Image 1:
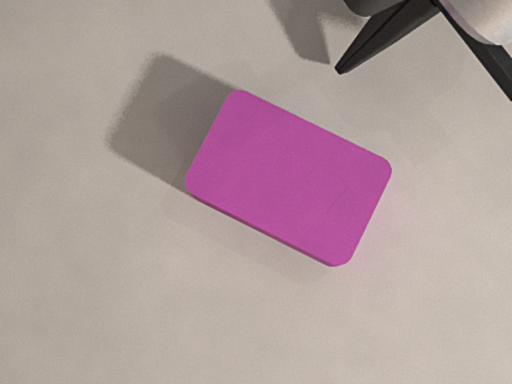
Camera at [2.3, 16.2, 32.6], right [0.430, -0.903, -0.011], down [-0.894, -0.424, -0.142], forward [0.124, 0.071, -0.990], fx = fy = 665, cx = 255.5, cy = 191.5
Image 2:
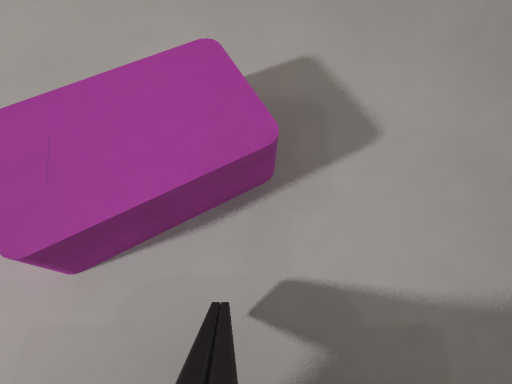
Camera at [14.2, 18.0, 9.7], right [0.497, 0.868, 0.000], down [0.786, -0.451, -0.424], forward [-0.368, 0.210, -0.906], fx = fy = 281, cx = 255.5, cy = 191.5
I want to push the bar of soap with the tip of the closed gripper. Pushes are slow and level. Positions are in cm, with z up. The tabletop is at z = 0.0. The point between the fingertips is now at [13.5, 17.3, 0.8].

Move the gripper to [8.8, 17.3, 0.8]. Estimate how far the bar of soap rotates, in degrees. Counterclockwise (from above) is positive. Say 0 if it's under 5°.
0

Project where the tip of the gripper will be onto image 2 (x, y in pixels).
[160, 184]

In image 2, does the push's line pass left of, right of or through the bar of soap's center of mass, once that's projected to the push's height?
Through it

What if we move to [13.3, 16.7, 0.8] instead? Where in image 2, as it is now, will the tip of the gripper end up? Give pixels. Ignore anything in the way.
[200, 317]

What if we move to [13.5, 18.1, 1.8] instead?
[244, 295]

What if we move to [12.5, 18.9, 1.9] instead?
[252, 247]

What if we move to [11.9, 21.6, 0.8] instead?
[312, 201]

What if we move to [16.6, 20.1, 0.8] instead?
[368, 364]
